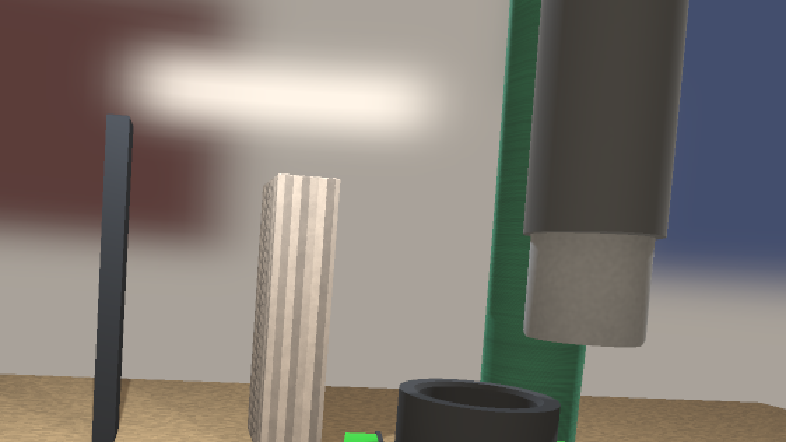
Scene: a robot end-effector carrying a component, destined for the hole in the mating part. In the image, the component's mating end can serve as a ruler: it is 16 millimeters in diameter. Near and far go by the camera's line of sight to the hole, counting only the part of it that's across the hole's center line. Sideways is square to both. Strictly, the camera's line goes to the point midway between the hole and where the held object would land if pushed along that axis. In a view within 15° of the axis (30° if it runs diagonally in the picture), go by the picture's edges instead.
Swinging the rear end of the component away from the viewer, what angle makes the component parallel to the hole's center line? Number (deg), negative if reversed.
0
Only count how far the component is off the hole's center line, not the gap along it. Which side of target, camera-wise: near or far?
Far.
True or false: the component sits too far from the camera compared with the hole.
True
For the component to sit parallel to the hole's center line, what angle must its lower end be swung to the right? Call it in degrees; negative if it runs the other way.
-1
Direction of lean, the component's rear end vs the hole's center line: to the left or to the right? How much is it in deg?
Left, 1°
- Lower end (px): [581, 340]
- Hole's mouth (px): [477, 393]
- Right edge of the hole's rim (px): [538, 401]
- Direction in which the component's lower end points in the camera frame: [-0.05, 1.00, 0.07]
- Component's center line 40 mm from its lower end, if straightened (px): [612, 51]
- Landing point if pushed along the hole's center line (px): [575, 400]
